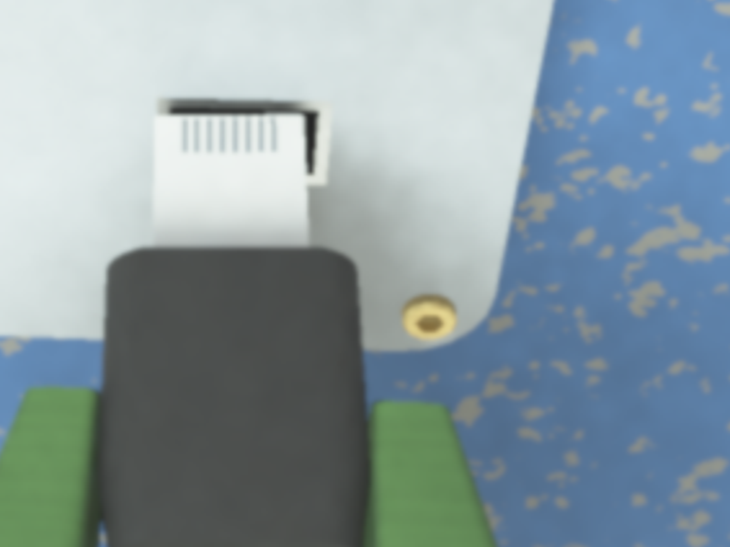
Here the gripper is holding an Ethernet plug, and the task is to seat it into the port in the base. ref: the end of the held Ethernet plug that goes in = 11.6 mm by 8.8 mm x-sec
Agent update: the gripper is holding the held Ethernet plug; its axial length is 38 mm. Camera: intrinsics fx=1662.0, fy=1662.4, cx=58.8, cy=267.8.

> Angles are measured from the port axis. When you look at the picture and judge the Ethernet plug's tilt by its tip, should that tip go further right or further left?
The tip should go further right.
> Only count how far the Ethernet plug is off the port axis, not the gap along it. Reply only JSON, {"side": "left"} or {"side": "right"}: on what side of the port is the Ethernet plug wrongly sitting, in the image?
{"side": "left"}
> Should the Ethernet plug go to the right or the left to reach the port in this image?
The right
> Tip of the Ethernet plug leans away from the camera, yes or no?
No
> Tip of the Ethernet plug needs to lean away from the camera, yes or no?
Yes
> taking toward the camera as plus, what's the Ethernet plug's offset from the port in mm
+2.1 mm
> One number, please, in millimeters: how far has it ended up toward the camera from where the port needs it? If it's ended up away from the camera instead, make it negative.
+2.1 mm
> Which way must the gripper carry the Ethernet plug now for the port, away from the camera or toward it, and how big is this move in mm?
Away from the camera, 2.1 mm.
